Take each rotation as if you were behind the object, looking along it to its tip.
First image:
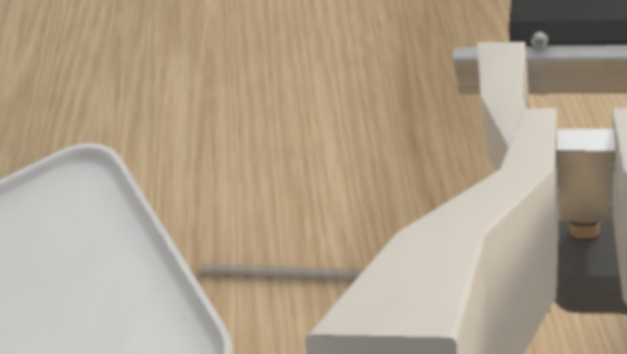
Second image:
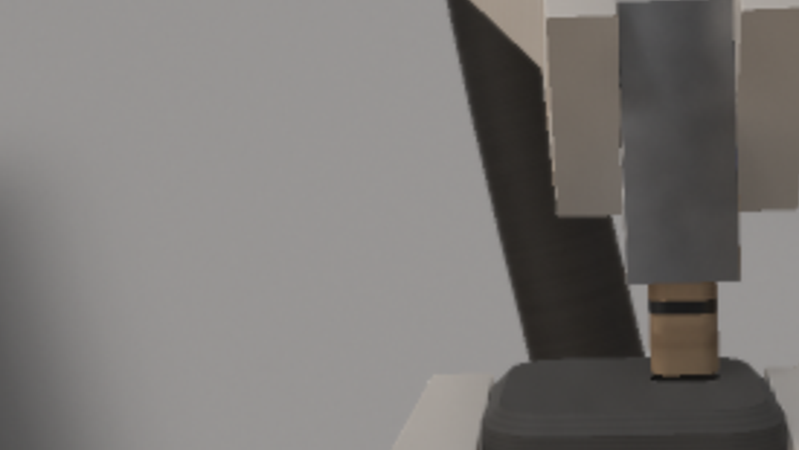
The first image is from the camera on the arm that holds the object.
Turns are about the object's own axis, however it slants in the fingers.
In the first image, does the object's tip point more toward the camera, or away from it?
Away
